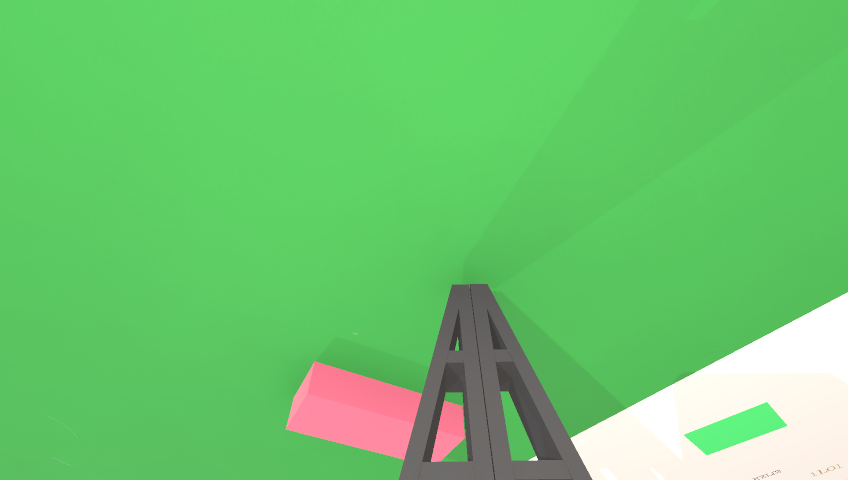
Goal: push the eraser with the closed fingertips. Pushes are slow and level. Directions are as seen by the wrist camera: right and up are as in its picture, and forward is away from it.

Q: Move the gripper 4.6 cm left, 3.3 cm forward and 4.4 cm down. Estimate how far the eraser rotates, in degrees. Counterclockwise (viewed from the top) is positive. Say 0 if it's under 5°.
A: 49
